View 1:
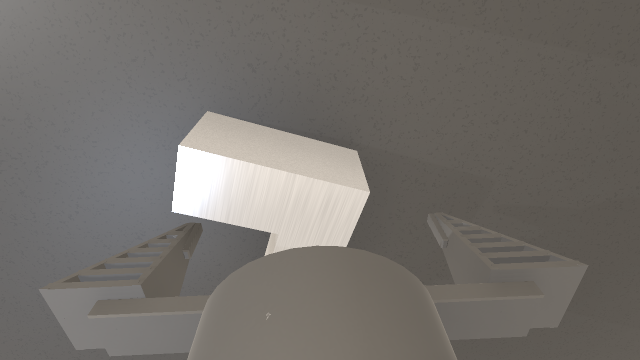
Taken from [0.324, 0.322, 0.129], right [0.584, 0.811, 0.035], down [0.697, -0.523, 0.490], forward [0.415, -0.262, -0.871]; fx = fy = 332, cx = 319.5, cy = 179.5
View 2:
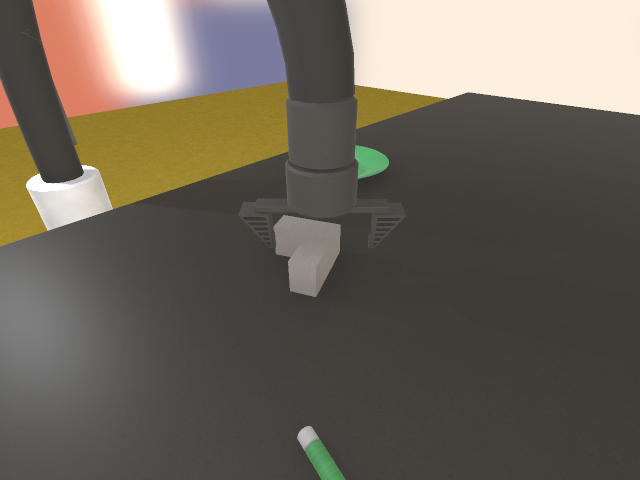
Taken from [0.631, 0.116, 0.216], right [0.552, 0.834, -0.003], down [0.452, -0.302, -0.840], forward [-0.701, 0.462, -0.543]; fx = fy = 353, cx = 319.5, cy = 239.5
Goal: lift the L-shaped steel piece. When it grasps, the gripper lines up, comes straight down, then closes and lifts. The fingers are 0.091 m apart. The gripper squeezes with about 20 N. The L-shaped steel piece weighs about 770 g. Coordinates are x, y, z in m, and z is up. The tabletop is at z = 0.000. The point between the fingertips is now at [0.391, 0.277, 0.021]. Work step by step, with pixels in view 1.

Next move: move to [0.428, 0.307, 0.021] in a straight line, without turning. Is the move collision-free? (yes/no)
Path of the gripper's tip: [315, 221] to [424, 244]
Height above the table: 0.021 m to 0.021 m
After 0.029 m, a finger hits the L-shaped steel piece at [270, 265].
Answer: no
